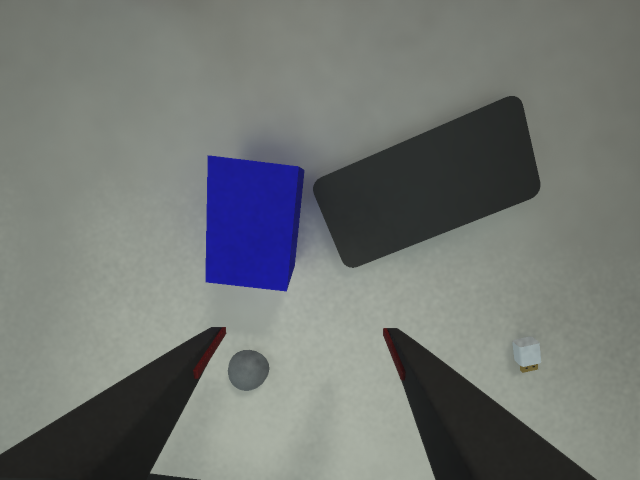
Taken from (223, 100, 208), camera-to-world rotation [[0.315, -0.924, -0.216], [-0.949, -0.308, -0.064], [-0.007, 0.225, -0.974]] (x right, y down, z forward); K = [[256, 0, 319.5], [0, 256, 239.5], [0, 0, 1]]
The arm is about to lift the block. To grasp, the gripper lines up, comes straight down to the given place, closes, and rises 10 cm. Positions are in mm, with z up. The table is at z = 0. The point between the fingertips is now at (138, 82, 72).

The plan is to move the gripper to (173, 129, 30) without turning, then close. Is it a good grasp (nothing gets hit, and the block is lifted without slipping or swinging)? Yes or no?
Yes
